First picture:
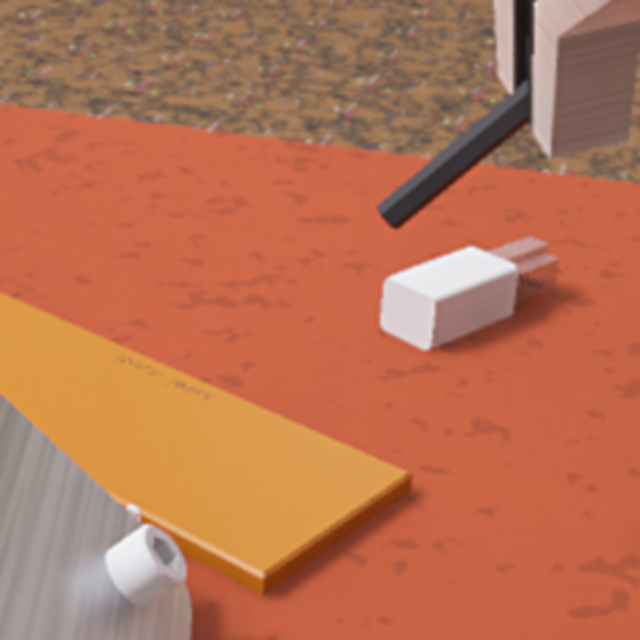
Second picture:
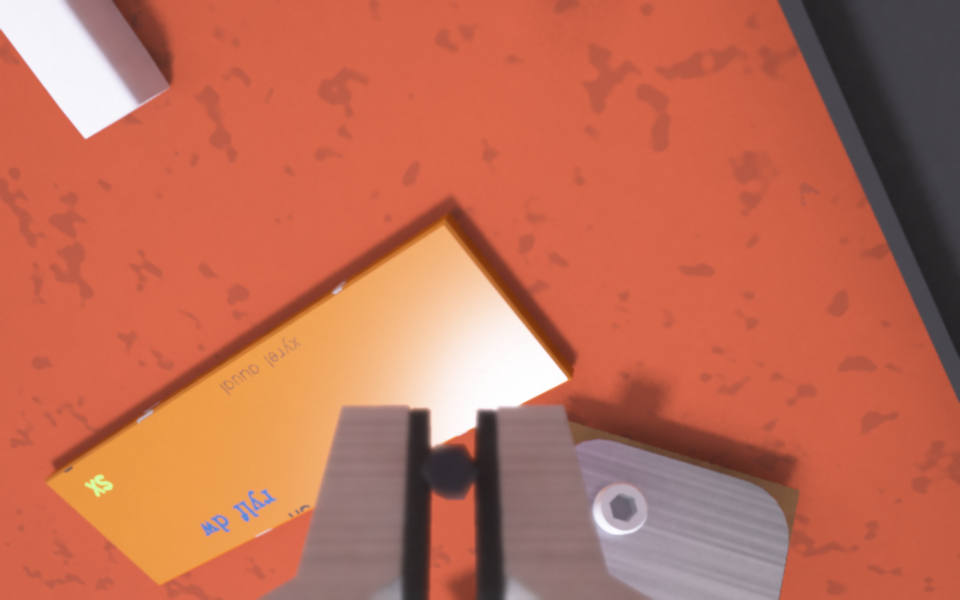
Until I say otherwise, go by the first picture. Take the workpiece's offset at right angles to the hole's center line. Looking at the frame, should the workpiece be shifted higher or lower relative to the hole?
Lower

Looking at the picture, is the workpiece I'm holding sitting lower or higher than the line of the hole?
higher

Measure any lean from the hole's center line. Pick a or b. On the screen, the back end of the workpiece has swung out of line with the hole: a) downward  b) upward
b

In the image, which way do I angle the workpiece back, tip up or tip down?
Tip up

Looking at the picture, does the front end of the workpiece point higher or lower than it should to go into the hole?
lower

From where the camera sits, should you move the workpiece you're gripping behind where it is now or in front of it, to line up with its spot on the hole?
In front

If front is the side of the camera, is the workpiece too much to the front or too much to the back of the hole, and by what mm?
Too much to the back, 23.1 mm.

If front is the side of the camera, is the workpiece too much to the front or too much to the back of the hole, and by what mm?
Too much to the back, 23.1 mm.
